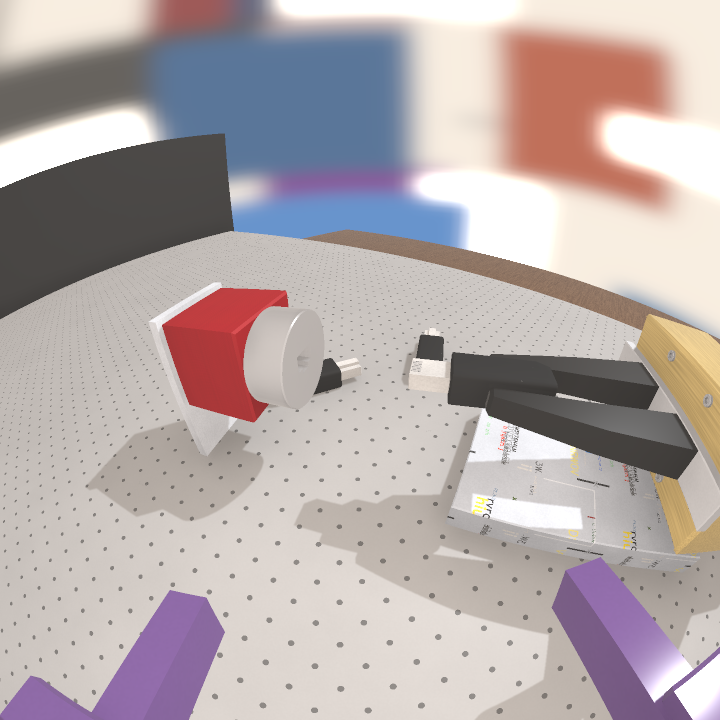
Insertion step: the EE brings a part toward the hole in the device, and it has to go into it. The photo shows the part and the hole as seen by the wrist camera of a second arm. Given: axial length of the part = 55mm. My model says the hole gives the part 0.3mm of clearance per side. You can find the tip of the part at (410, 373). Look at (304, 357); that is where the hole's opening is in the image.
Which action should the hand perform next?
Swing the part's back end 2° toward the bottom of the picture, pivoting on its tip. Shift the part 3 mm toward the viewer. Then push it straight in.
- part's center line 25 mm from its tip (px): (475, 380)
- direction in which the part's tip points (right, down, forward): [-0.97, -0.10, 0.24]
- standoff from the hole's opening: 42 mm
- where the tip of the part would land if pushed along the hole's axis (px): (307, 358)
